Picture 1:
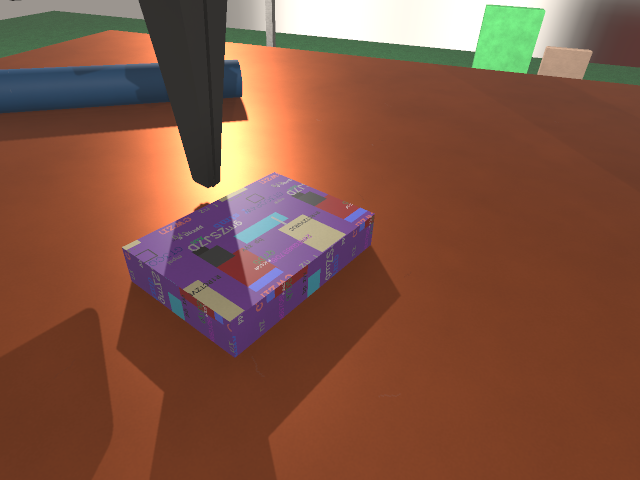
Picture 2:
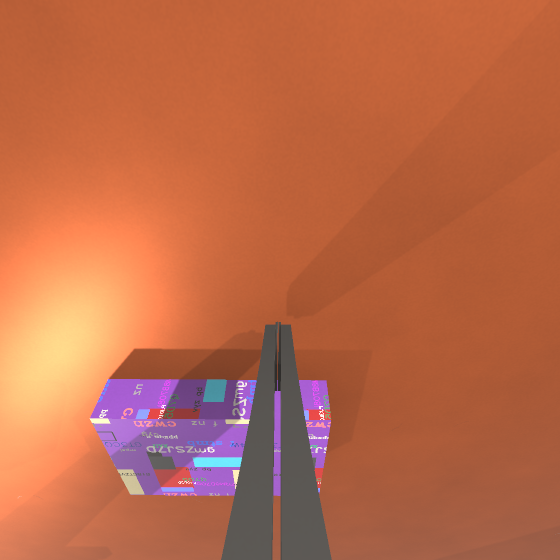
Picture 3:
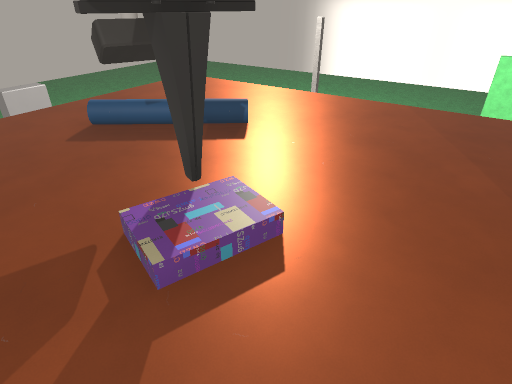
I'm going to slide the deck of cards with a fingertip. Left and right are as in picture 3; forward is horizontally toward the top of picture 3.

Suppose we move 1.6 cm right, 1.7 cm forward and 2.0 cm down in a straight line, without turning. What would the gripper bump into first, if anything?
The table
